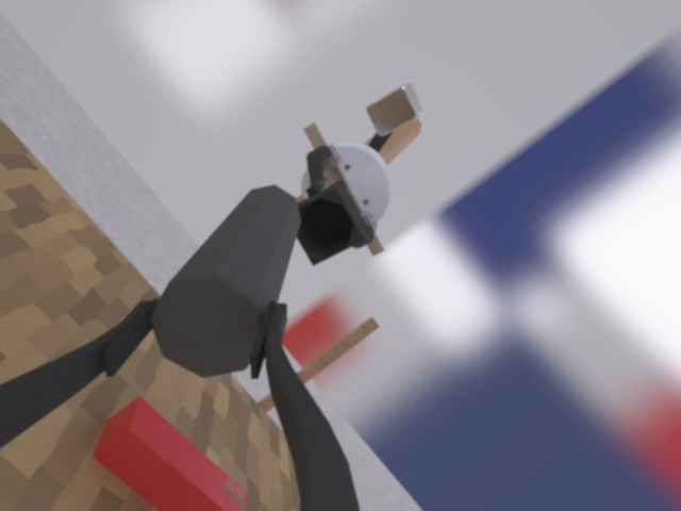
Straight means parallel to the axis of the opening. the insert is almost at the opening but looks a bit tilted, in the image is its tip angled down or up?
its tip is angled up.

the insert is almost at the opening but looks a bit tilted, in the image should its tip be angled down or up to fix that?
its tip should be angled down.

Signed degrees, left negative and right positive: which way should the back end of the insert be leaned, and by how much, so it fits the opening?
-7°

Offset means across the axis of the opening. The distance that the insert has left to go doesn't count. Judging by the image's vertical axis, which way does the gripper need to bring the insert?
Down

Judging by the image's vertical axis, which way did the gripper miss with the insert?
Up

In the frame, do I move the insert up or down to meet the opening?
down

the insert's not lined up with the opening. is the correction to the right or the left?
to the right

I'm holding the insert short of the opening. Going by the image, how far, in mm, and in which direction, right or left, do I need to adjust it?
28.8 mm, right

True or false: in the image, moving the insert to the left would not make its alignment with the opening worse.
False
